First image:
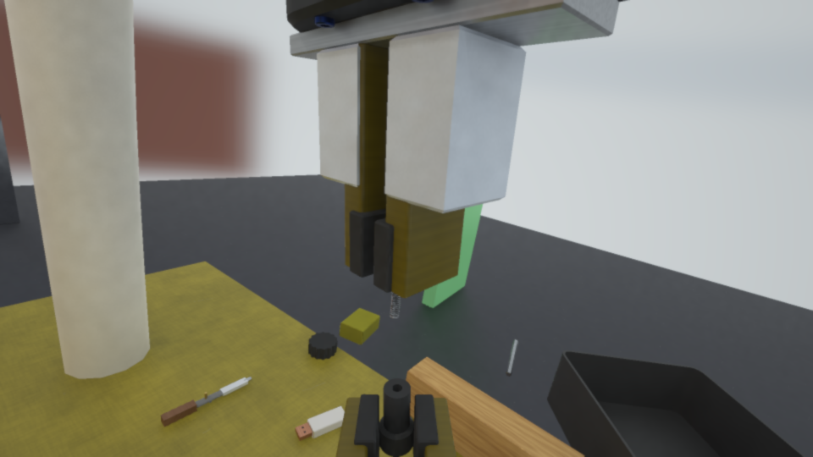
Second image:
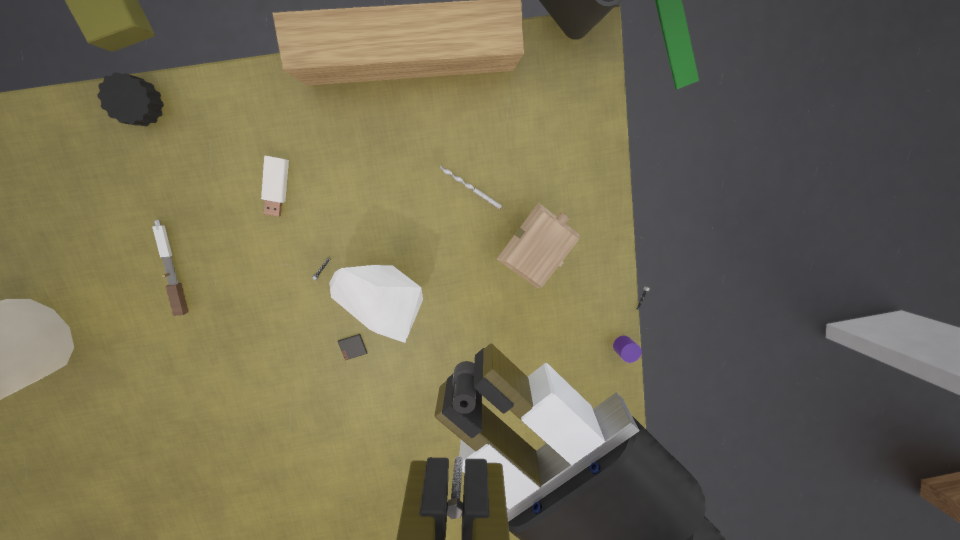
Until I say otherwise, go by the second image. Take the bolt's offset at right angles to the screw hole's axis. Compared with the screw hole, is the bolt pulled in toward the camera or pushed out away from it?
Pushed out
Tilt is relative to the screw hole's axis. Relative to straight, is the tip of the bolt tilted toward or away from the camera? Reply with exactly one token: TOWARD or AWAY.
AWAY
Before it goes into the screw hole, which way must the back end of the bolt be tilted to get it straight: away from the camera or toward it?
The back end must be tilted 5.3° away from the camera.
